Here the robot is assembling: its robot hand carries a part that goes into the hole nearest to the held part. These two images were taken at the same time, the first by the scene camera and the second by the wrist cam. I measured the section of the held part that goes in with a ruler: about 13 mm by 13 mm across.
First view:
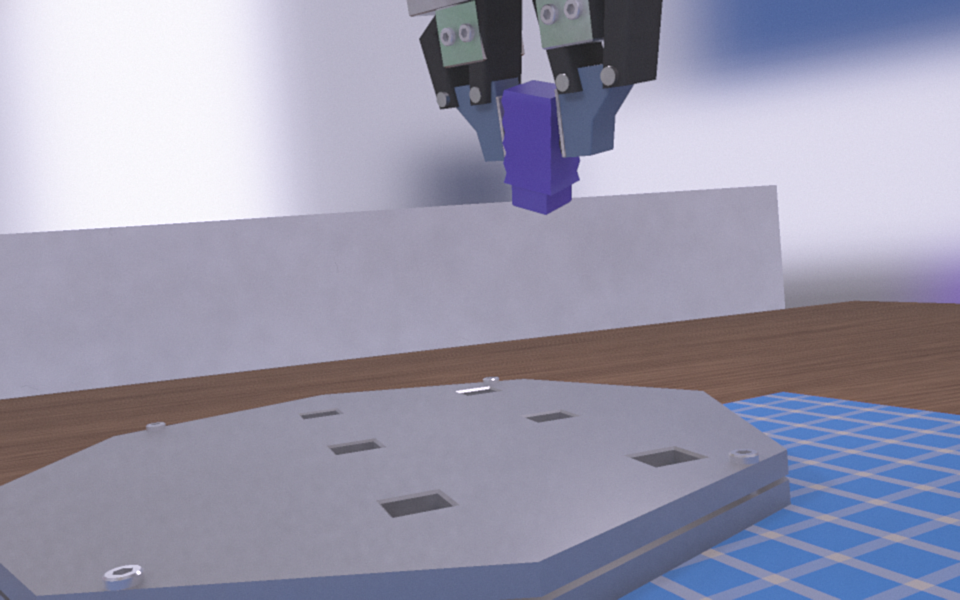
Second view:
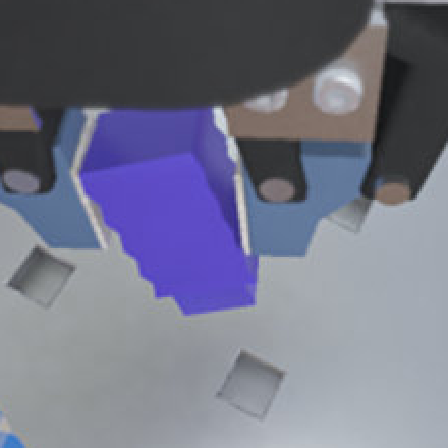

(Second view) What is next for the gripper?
Tilt the part's upper end 20 deg to the right and 18 deg toward the bottom of the picture, pivoting on its tip. Twist it 27 deg clockwise, as seen from its upper end. Shift the part 0.74 cm to the right and 0.44 cm toward the bottom of the picture. Then slide it straight in.
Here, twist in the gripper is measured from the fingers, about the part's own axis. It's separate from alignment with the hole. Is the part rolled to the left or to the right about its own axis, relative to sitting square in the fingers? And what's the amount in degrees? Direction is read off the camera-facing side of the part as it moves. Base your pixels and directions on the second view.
2 deg right
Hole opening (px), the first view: [549, 415]
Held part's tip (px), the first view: [541, 204]
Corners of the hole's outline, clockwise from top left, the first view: [522, 415], [559, 409], [578, 415], [539, 422]
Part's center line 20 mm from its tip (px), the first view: [541, 140]
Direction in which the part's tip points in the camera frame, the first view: [0.04, 0.87, 0.49]
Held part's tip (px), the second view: [223, 283]
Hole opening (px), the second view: [250, 384]
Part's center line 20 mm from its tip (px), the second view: [182, 206]
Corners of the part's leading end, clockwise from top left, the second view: [194, 262], [257, 251], [254, 305], [187, 315]
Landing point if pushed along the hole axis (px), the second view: [224, 367]
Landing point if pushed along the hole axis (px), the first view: [559, 420]
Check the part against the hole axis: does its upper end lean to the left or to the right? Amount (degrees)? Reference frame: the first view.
4 deg right
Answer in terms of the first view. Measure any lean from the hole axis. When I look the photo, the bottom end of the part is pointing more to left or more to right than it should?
left
